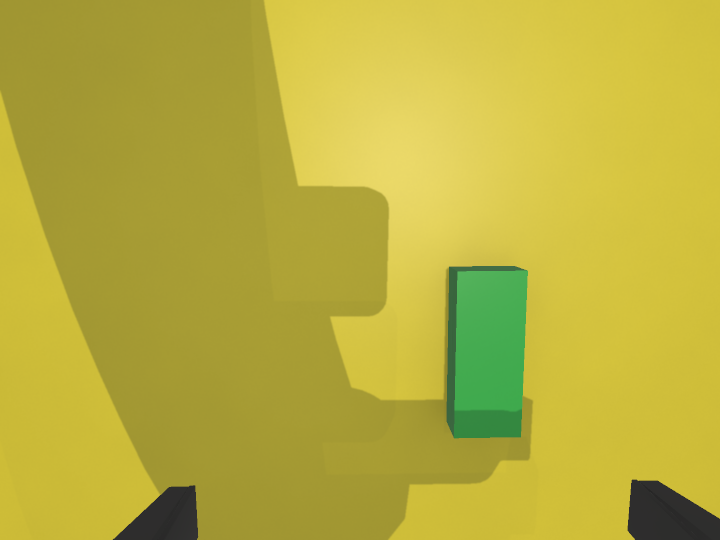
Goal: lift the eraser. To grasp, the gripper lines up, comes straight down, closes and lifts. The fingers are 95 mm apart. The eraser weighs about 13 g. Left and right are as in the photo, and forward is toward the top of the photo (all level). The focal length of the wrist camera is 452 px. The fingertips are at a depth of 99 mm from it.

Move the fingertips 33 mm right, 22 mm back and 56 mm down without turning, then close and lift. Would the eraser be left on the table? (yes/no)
yes

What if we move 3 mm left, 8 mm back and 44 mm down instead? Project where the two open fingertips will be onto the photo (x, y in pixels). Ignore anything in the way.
[237, 441] and [535, 437]

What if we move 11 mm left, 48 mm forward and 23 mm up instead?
[58, 318] and [668, 314]
